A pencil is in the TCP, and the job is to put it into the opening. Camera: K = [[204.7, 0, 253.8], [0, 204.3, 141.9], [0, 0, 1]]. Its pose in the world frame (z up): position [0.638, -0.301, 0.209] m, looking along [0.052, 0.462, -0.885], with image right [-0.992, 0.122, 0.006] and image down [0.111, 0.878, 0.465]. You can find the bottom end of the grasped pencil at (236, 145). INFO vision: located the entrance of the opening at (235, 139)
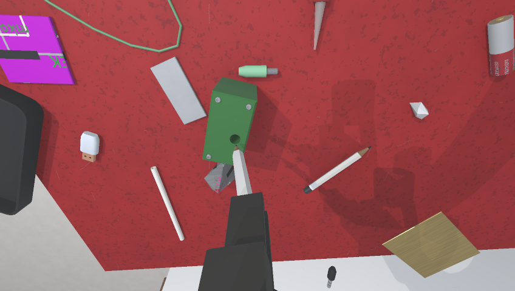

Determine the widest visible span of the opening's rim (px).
11 px
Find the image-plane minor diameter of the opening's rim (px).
10 px
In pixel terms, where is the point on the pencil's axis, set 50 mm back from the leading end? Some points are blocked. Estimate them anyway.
(242, 181)
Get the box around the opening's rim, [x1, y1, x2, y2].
[229, 134, 240, 144]
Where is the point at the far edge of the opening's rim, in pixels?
(234, 143)
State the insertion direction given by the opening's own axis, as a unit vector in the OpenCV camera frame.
[-0.01, -0.46, 0.89]
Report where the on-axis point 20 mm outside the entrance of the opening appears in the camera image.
(233, 151)
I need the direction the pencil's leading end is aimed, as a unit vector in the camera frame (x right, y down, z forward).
[-0.15, -0.41, 0.90]
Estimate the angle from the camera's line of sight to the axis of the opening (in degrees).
27°
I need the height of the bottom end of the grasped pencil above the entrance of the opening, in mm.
5.8 mm
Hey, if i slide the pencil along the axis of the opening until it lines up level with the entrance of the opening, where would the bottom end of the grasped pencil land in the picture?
(236, 141)
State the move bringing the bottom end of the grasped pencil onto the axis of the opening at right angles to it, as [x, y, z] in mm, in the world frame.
[0.9, -2.7, 0.0]
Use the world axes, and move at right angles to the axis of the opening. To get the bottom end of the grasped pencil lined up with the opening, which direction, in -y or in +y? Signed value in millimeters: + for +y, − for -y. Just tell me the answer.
-2.7
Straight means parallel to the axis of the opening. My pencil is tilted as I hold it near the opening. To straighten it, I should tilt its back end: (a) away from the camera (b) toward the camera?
a
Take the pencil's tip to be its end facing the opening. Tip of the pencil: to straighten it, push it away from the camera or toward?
Toward
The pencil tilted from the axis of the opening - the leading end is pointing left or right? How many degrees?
Left, 8°
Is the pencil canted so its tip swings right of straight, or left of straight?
Left
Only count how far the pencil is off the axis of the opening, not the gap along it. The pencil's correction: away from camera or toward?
Toward the camera.
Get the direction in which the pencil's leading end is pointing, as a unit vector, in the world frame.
[0.15, 0.03, -0.99]
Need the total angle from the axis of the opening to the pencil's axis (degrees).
9°
